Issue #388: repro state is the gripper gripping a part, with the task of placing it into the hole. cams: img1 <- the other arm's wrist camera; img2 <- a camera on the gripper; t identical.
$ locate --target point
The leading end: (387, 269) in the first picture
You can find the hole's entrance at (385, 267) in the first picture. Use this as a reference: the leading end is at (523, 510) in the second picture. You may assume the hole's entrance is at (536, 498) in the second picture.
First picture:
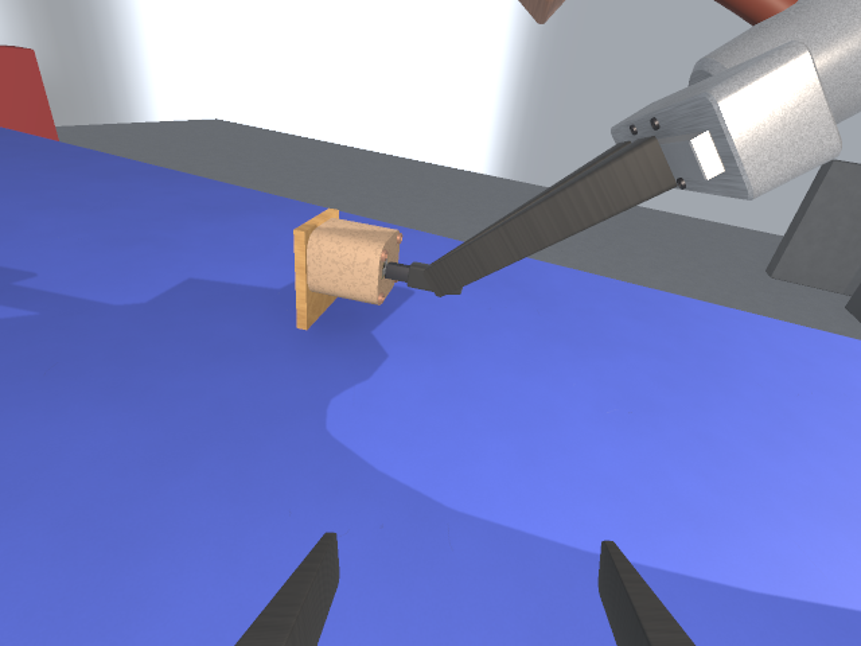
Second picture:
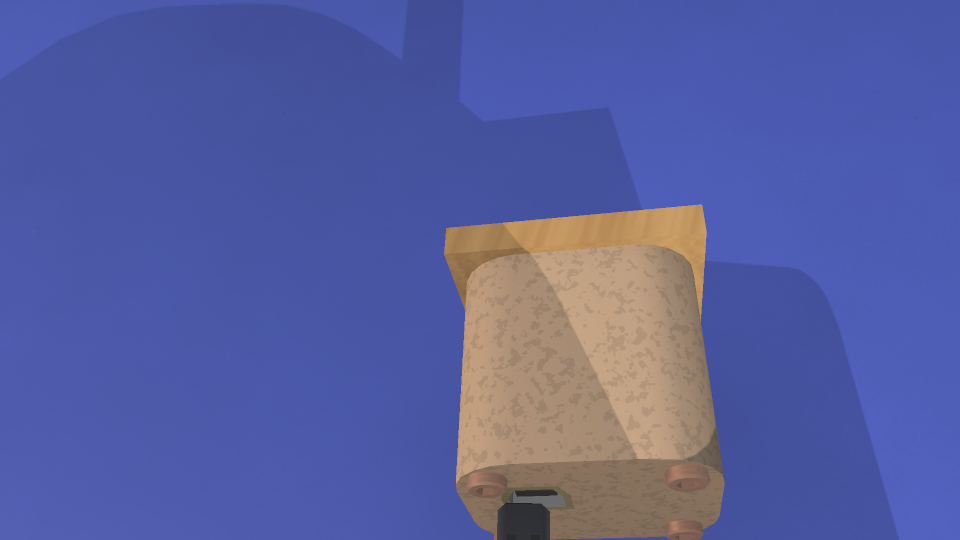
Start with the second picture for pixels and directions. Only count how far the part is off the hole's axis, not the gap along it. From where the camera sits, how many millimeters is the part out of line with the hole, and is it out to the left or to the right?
2 mm, to the left
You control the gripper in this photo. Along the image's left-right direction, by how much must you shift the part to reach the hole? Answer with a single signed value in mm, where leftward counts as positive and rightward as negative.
-2 mm
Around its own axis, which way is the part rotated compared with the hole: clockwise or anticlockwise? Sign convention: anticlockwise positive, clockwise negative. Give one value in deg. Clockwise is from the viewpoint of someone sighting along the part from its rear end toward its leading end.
-8
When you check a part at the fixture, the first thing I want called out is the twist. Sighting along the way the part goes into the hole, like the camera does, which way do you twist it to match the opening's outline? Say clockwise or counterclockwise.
counterclockwise
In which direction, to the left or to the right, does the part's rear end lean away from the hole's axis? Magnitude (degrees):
0°
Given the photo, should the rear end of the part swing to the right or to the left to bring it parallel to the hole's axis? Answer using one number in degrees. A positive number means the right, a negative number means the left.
0
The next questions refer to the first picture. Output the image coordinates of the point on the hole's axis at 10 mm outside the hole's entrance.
(404, 270)
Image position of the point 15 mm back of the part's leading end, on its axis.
(415, 275)
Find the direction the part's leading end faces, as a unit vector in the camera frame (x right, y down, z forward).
[-0.98, -0.20, 0.09]
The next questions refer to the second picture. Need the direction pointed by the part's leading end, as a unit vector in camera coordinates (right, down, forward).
[0.04, -0.81, 0.58]
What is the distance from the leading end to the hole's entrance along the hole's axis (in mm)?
2 mm
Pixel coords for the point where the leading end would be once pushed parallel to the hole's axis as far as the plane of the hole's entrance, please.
(523, 499)
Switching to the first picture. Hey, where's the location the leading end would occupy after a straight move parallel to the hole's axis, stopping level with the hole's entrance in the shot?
(384, 268)
